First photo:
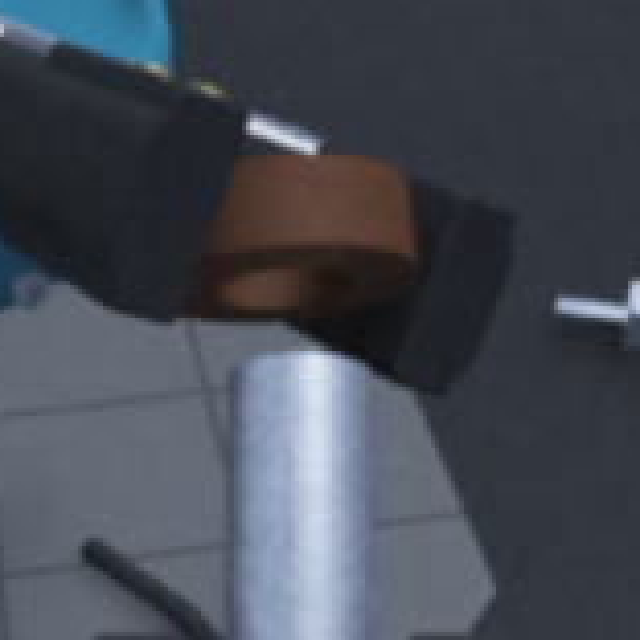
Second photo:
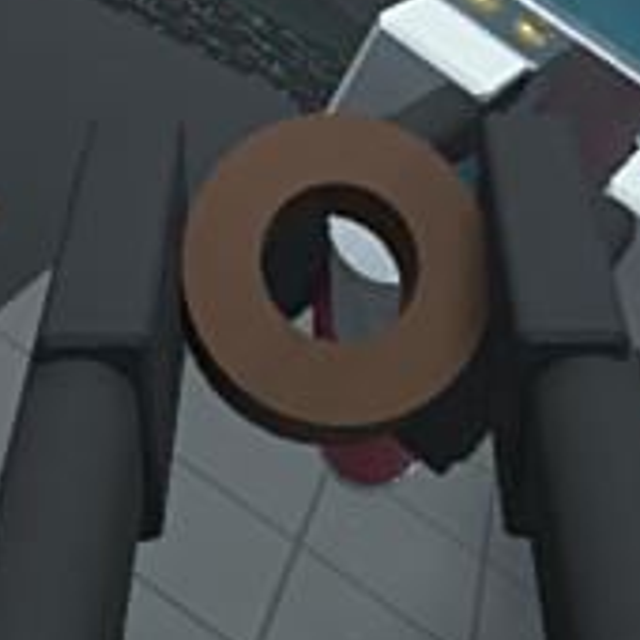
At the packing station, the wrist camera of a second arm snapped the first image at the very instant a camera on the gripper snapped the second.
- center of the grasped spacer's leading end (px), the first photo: (284, 288)
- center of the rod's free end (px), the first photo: (300, 376)
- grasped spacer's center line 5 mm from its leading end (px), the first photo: (278, 229)
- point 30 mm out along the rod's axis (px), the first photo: (300, 11)
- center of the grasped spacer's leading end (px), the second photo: (326, 290)
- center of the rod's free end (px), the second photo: (393, 219)
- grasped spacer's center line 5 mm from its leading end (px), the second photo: (335, 270)
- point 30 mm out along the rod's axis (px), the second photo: (410, 71)
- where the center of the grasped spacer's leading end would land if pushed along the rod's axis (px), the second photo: (326, 328)
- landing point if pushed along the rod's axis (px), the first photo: (284, 418)
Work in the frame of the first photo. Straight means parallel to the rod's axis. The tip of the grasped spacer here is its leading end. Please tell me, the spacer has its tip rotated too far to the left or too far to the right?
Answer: Too far to the right.
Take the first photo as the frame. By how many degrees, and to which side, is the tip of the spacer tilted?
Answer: 6° to the right
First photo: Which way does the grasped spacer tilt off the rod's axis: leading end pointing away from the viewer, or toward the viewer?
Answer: away
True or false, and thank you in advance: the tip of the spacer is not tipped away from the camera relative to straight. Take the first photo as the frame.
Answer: False
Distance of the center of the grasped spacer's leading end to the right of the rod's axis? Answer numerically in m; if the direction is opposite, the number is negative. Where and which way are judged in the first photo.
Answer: -0.0012
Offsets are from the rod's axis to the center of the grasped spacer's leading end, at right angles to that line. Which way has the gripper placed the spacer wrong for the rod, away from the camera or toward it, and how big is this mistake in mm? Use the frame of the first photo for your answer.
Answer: Away from the camera, 10.2 mm.
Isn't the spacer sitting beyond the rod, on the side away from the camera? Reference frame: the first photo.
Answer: Yes
